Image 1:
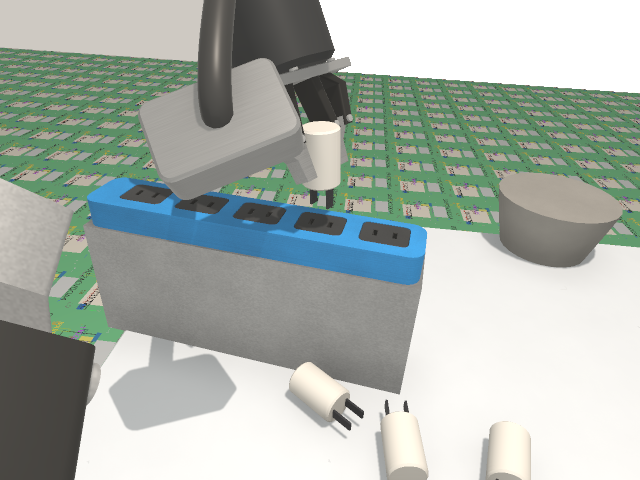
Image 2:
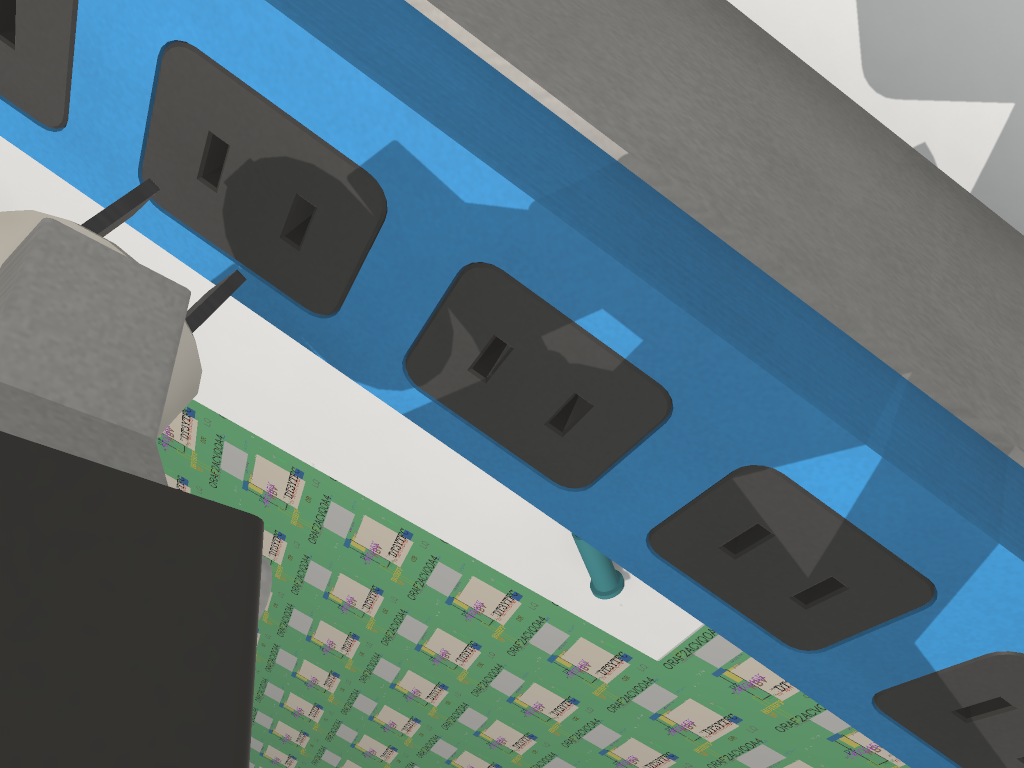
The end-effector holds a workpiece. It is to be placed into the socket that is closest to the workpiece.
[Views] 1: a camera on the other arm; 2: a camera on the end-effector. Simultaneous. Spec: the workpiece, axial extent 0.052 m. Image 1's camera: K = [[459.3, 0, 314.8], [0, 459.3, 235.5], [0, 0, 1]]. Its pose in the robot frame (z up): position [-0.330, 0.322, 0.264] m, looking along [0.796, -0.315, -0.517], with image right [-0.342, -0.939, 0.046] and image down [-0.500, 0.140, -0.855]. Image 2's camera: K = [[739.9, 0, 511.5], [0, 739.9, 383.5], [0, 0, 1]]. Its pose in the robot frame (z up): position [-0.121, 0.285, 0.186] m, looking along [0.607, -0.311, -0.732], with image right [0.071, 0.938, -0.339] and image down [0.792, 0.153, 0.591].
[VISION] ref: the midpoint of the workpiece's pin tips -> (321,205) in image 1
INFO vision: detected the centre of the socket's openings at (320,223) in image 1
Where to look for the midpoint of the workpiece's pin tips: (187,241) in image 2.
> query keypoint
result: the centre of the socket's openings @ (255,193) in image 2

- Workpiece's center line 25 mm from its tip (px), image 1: (320,168)
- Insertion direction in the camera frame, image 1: [-0.05, 0.85, 0.52]
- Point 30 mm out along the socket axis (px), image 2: (71,318)
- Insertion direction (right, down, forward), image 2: [0.34, -0.59, 0.73]
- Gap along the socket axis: 13.2 mm
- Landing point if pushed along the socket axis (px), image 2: (256,194)
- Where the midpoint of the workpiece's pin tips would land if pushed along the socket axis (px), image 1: (320,222)
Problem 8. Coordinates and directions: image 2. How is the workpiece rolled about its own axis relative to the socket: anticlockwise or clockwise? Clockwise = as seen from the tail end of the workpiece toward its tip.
Clockwise
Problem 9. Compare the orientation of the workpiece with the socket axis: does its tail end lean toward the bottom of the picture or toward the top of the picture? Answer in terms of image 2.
Down
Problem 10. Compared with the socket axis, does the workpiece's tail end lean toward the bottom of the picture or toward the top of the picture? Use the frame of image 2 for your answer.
Down
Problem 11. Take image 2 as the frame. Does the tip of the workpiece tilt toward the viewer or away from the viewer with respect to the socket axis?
Away
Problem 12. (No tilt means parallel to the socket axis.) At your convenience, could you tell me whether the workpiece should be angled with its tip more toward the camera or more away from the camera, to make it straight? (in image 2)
Toward
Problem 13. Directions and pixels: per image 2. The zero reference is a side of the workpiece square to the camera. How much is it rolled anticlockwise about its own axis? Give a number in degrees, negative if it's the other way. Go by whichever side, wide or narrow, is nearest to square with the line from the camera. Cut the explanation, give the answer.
0
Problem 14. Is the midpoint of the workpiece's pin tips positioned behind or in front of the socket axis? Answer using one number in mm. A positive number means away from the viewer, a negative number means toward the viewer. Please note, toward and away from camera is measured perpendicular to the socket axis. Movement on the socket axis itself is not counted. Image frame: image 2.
0.0
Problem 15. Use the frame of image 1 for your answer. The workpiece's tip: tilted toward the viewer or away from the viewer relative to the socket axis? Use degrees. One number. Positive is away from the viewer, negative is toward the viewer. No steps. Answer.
-1
